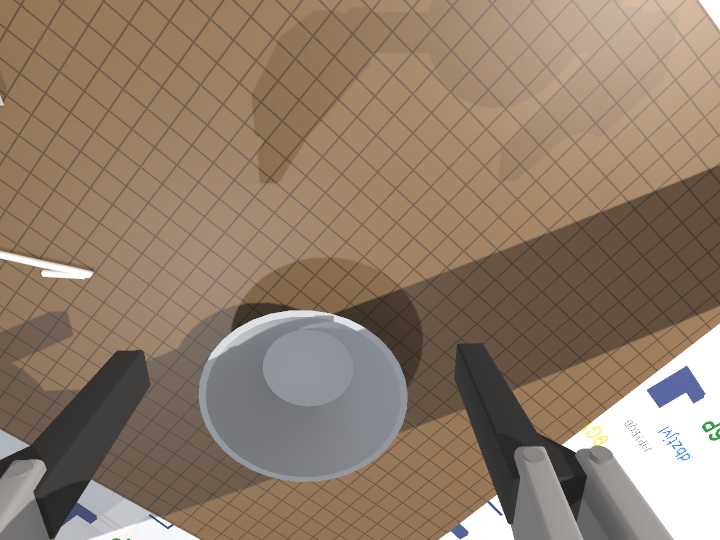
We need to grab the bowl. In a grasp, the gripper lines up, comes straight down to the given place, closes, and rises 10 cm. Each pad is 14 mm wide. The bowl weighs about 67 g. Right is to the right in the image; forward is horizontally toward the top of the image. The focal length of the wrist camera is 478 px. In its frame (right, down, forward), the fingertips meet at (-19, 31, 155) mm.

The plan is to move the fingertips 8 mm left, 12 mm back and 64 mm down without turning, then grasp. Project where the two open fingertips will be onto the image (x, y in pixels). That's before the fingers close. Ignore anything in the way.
(187, 311) and (406, 307)

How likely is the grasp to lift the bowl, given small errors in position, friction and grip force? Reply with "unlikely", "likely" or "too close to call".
unlikely
